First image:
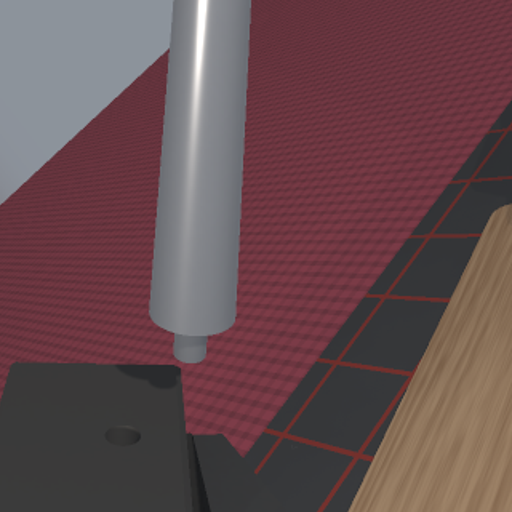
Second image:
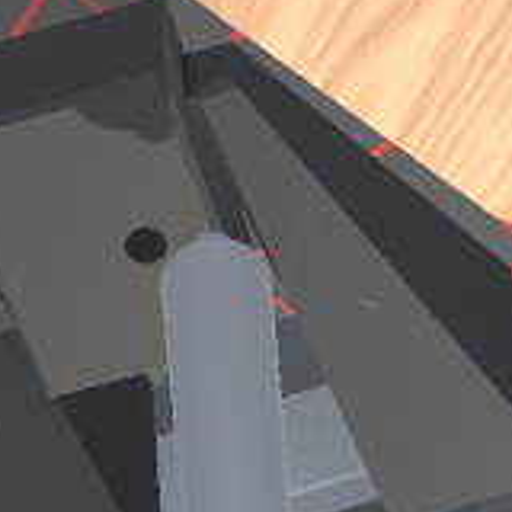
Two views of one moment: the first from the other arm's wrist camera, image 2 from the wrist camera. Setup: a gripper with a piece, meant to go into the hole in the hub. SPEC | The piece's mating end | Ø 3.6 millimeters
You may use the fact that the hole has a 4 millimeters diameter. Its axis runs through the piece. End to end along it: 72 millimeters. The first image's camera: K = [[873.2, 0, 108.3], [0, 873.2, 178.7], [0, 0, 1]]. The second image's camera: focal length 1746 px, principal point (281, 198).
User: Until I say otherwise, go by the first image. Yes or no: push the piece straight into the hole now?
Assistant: No. Tilt the piece's tail end 3° away from the camera, pivoting on its tip. Move the piece 7.1 mm left and 3.4 mm toward the camera. Then slide it straight in.
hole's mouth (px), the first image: (122, 435)
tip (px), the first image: (189, 355)
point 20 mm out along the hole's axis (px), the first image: (124, 267)
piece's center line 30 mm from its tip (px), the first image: (206, 91)
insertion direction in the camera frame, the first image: [0.00, 0.96, 0.29]
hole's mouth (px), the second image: (146, 245)
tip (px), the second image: (212, 247)
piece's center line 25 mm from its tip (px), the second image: (230, 443)
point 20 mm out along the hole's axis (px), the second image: (142, 379)
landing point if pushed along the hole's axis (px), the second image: (210, 196)
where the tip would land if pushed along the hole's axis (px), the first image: (187, 420)
